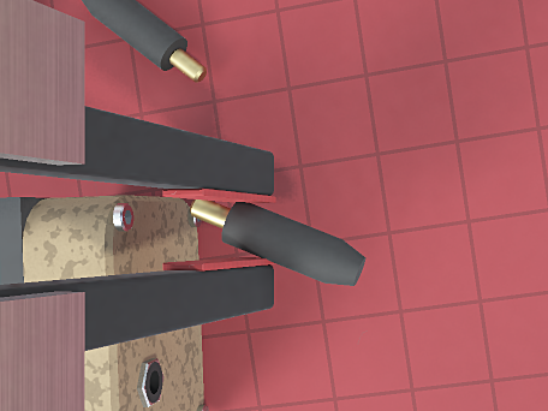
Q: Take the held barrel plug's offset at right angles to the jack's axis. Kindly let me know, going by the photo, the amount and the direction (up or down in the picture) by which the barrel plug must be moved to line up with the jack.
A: Down, 45 mm

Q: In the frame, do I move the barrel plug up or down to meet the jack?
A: down

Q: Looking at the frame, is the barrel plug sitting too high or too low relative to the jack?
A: Too high

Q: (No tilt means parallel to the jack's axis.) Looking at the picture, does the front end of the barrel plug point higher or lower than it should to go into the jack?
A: higher

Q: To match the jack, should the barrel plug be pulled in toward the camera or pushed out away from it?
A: Pushed out

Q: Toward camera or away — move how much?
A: 4 mm away from the camera.
